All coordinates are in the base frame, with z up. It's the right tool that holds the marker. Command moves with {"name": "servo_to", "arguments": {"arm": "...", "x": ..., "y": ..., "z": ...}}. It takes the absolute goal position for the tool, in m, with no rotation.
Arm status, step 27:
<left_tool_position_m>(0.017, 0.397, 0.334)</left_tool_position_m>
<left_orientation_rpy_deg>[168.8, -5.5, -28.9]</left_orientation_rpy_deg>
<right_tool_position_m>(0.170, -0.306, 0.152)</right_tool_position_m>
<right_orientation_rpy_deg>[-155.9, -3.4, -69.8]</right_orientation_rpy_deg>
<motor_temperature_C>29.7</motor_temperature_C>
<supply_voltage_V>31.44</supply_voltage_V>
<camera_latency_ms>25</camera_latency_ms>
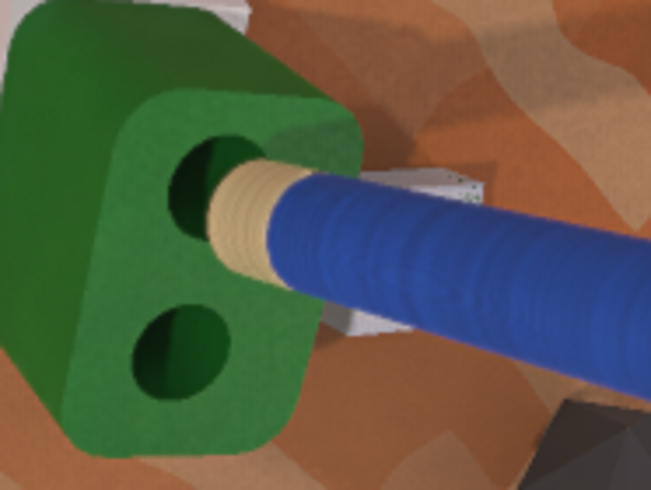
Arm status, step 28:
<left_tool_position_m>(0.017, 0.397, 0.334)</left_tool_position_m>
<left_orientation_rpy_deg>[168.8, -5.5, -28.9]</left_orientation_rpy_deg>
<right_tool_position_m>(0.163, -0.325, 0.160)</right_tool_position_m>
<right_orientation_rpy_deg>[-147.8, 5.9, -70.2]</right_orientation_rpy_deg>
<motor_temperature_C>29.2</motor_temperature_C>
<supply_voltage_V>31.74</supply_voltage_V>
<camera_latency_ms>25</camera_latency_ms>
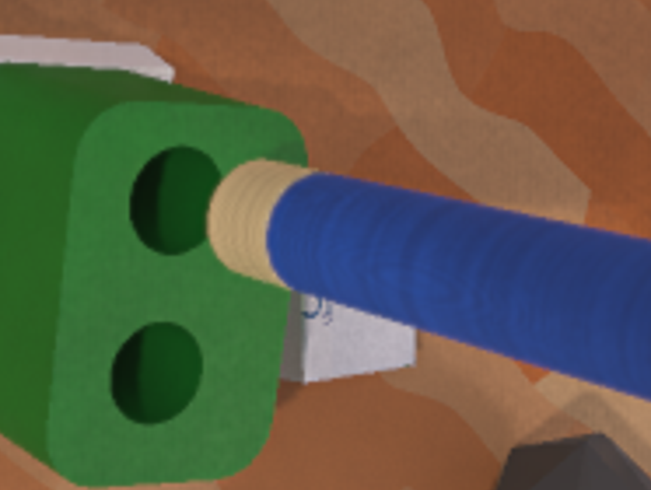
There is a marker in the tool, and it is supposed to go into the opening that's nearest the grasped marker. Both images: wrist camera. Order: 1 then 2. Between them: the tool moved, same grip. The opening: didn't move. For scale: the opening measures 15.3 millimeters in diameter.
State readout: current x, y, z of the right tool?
(0.163, -0.325, 0.160)
